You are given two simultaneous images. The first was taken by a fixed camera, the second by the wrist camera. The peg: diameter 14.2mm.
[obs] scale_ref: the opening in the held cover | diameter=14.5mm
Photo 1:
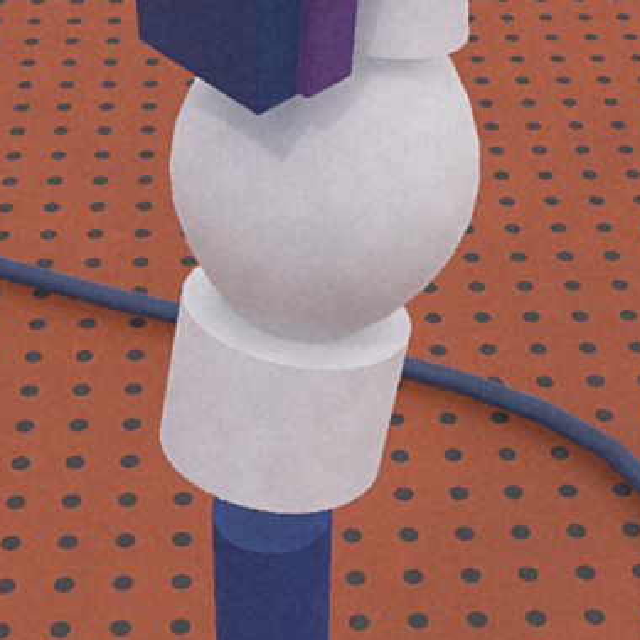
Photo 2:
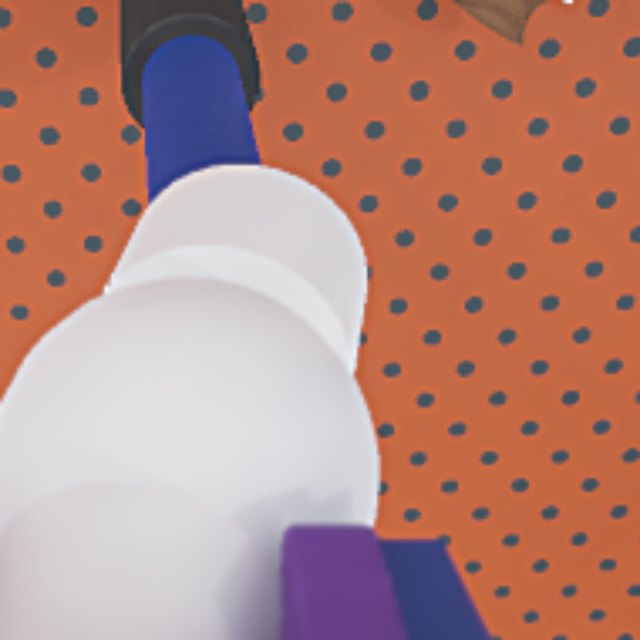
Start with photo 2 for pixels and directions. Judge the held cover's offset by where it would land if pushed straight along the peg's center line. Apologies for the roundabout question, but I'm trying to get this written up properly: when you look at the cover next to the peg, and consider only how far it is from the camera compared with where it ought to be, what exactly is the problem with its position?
It's too close to the camera

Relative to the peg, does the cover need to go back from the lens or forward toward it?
Back from the lens, 2 mm.

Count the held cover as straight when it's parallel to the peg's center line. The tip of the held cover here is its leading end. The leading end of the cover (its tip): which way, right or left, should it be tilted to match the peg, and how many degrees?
Left, 13°

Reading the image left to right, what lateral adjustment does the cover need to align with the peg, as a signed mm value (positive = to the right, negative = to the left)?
-3 mm

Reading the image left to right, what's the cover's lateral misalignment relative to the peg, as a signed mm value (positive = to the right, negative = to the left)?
+3 mm

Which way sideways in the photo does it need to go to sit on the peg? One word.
left
